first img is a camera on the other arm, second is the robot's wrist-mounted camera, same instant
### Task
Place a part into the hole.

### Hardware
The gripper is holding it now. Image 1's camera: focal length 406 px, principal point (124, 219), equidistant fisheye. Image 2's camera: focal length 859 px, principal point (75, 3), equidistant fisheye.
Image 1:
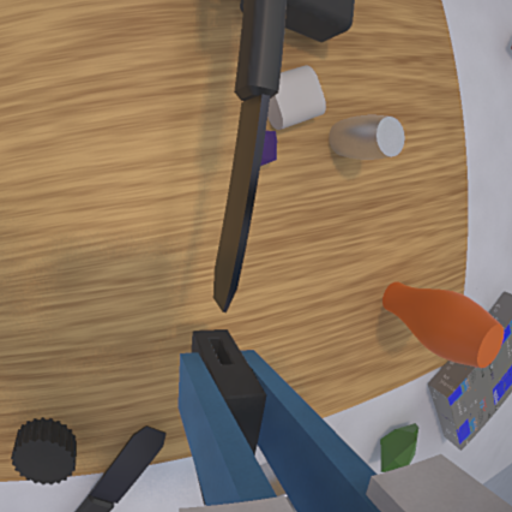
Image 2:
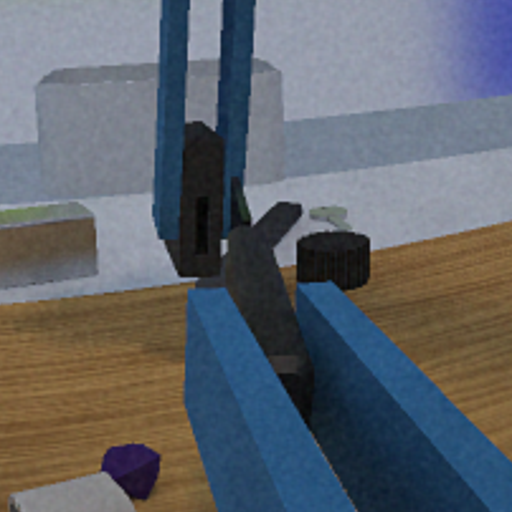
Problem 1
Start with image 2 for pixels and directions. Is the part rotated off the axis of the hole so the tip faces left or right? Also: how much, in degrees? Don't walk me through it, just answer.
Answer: Right, 8°

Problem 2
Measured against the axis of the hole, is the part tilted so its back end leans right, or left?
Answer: Left

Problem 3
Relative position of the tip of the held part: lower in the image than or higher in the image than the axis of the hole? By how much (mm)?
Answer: Higher, 13 mm

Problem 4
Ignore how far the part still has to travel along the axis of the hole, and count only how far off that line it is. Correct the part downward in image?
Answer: Yes

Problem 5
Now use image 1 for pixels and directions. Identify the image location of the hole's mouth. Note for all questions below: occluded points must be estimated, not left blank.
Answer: (220, 350)

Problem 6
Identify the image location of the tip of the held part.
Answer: (219, 305)

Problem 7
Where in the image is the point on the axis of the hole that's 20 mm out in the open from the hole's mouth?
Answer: (225, 293)

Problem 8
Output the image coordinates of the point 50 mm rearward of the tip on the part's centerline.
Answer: (251, 126)

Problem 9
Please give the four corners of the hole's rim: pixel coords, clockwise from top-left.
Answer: (209, 338), (219, 337), (233, 363), (221, 364)

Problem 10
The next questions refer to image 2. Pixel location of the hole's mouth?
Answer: (202, 226)

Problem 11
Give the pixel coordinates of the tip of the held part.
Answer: (232, 201)

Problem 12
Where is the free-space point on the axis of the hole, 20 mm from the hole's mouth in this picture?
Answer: (213, 243)

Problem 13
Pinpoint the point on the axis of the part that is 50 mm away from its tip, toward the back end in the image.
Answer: (244, 248)

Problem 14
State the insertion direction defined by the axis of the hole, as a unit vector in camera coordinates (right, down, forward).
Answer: [-0.01, 0.01, 1.00]

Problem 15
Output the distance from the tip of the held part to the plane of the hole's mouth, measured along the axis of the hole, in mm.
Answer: 21 mm

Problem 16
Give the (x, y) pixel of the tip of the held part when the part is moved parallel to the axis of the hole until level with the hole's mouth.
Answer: (219, 186)

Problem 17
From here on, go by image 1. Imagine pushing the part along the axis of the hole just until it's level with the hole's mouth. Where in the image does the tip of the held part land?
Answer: (213, 370)

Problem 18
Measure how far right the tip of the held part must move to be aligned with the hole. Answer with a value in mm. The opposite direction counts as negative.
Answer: 2

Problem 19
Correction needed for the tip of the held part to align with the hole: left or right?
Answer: Right

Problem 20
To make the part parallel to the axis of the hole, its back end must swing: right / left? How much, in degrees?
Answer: Left, 8°
